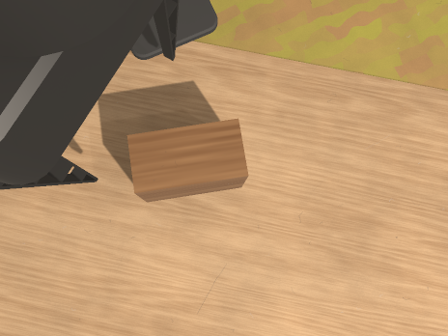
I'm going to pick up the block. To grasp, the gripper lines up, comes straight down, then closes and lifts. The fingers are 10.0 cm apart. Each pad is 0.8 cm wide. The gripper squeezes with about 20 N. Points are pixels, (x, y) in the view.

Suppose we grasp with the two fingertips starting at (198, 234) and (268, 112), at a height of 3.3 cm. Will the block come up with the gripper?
No
